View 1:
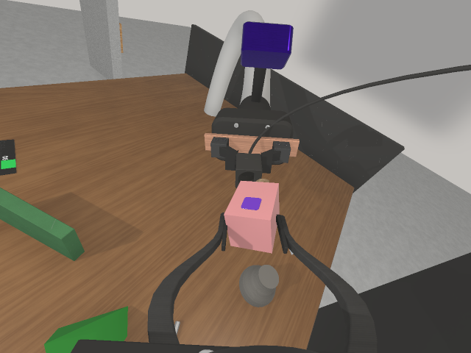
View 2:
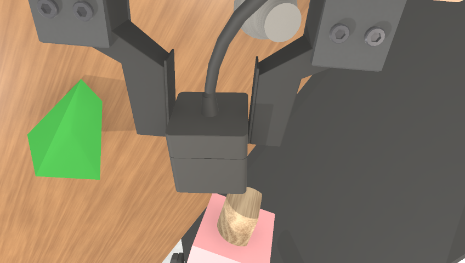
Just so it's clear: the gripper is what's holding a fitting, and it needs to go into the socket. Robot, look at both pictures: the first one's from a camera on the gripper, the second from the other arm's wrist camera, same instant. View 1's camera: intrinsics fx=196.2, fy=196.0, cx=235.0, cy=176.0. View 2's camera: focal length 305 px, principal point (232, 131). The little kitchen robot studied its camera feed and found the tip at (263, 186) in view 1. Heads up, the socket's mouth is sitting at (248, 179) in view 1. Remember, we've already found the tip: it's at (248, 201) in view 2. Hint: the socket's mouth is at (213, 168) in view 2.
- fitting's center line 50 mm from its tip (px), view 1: (249, 233)
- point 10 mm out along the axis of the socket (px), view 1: (248, 187)
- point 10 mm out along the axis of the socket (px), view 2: (215, 187)
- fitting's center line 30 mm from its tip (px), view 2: (227, 252)
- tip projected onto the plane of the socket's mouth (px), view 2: (249, 178)
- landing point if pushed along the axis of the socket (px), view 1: (262, 176)
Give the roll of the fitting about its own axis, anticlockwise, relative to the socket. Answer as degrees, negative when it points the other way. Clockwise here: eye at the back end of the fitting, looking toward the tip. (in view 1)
9.9
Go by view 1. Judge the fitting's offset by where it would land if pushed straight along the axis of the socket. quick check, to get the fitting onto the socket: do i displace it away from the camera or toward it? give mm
away from the camera, 3 mm
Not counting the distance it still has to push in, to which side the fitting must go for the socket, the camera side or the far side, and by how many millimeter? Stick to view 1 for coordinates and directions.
To the far side, 3 mm.
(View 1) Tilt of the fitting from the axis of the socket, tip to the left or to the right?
right
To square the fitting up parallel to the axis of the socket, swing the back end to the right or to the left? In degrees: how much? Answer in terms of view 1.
right, 14.4°
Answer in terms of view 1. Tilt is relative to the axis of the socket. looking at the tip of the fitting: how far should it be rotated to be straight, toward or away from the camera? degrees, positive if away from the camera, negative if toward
-9.3°
